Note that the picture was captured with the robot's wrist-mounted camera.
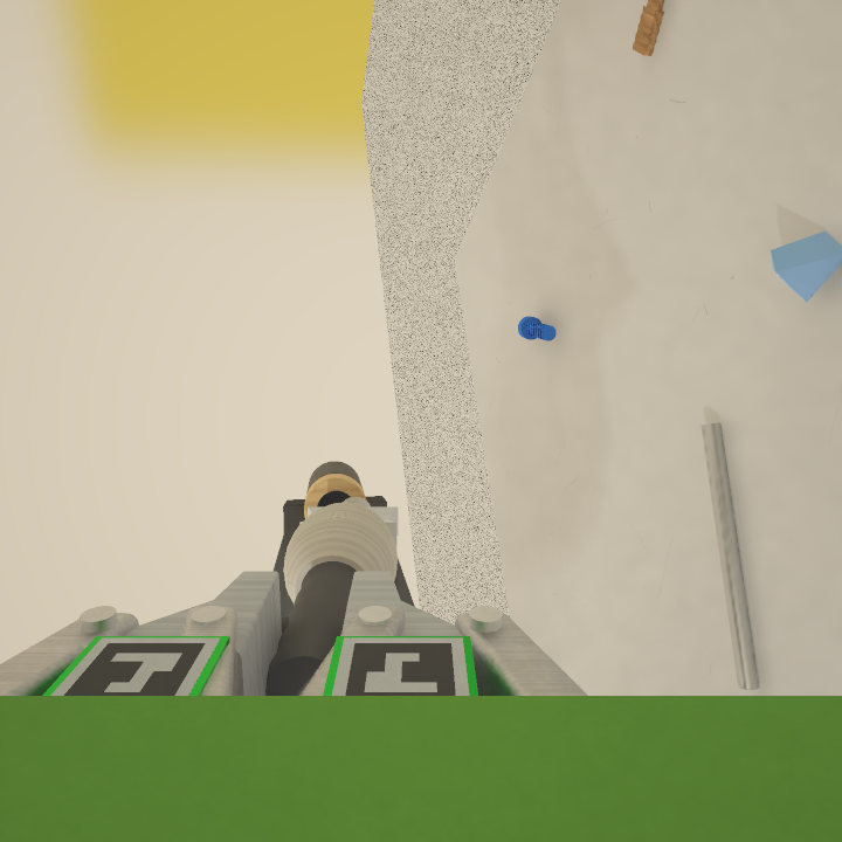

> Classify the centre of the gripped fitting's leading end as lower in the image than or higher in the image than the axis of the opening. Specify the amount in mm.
higher, 0.2 mm
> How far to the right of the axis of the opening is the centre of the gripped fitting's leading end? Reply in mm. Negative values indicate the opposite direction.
5.4
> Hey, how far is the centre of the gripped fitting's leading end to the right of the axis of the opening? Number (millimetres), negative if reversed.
5.4
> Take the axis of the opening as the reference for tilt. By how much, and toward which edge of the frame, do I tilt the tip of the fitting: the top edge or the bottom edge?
9° toward the bottom edge
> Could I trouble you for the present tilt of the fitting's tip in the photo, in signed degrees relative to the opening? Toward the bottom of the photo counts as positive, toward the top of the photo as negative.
-9°
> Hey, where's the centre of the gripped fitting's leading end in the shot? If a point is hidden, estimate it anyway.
[356, 510]
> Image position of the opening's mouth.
[336, 509]
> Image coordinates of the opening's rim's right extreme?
[354, 509]
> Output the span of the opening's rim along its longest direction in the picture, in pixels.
38 px
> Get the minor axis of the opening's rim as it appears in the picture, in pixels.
36 px
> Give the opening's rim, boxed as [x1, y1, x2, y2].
[317, 491, 354, 528]
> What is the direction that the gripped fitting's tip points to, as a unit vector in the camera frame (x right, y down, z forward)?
[0.00, -0.21, 0.98]
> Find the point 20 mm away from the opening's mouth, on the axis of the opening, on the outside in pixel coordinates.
[337, 525]
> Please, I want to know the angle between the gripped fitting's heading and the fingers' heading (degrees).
0 degrees
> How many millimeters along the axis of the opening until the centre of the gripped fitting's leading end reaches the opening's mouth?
Can't tell exactly when looking along the axis: about 0 to 15 mm. A side view would settle it.
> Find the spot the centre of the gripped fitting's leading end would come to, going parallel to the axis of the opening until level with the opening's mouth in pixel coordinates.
[355, 508]
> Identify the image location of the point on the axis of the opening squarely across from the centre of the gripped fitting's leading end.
[336, 511]
